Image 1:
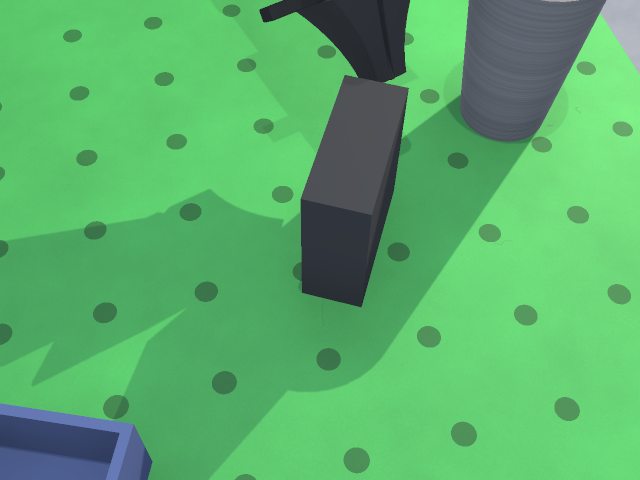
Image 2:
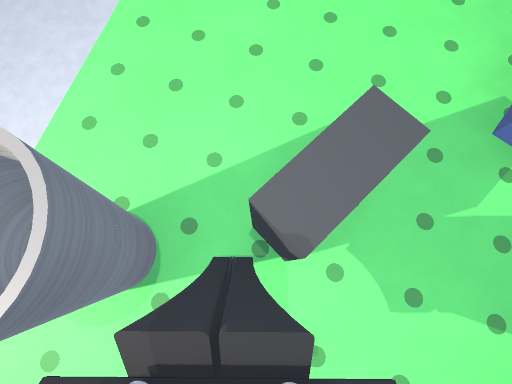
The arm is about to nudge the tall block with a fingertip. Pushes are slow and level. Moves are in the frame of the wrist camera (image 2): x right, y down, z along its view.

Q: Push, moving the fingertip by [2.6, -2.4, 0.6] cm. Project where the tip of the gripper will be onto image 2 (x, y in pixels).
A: [296, 211]

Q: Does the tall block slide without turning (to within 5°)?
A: Yes
